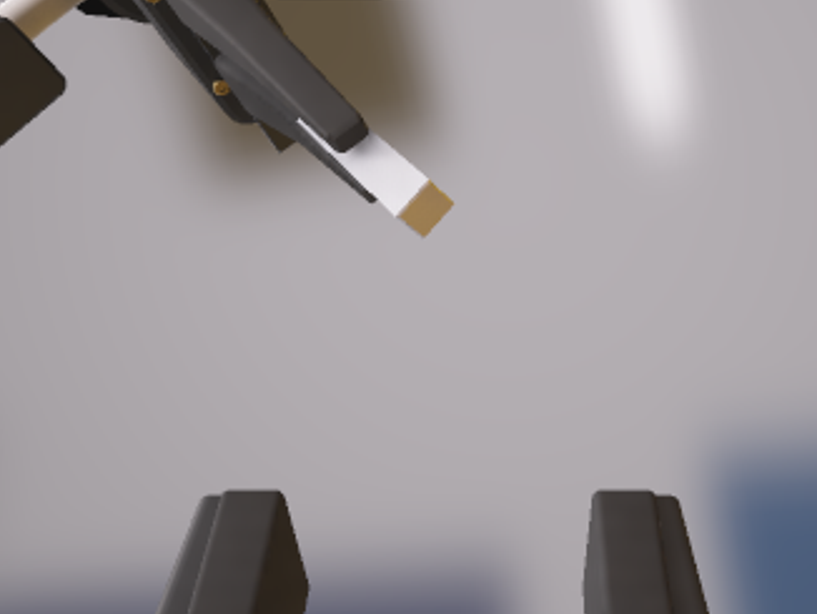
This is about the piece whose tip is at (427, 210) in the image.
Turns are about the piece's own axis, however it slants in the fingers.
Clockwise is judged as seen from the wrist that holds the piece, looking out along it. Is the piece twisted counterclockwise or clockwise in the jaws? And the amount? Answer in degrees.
clockwise, 14°

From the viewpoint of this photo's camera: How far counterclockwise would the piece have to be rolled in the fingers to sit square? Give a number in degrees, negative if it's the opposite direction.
-14
